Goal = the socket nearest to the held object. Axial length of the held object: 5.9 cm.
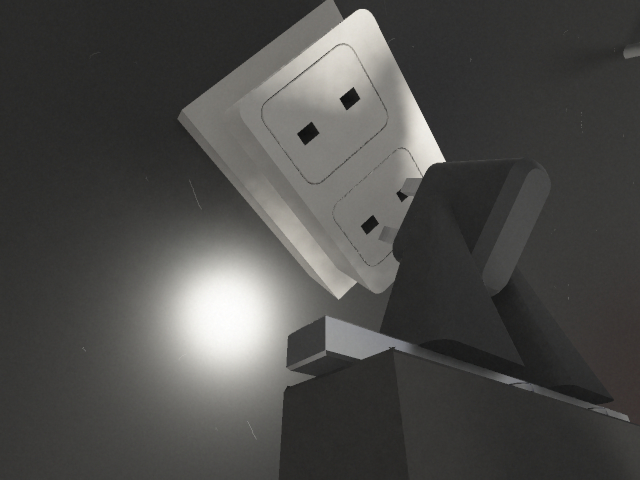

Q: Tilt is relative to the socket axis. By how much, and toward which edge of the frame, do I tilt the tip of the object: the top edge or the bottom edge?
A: 3° toward the top edge
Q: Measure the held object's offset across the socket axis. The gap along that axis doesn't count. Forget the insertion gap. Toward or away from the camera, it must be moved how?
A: Away from the camera
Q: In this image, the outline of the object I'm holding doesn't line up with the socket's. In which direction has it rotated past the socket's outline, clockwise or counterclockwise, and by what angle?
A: Counterclockwise, 25°.
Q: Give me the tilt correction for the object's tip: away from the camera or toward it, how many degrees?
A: Toward the camera, 4°
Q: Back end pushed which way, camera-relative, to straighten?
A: Away from the camera.
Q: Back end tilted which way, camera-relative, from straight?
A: Toward the camera.
